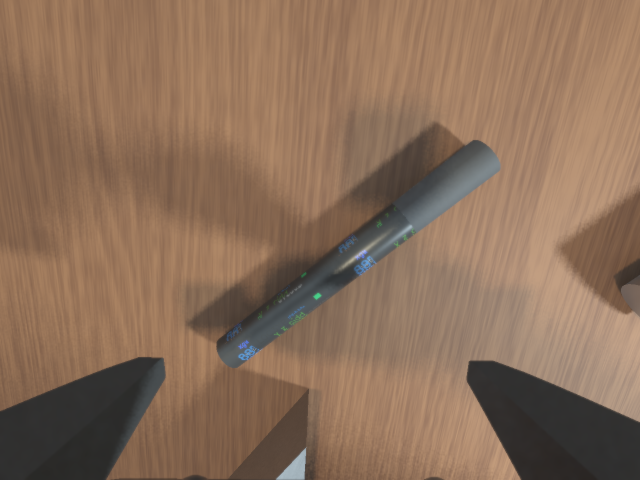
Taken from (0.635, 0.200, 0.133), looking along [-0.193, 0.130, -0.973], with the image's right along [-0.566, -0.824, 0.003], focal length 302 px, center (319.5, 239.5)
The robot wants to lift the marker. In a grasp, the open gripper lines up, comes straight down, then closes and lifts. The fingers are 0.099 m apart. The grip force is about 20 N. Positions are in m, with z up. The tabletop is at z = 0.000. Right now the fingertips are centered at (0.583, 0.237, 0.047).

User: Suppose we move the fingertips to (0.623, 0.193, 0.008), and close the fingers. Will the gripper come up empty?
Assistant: Yes.
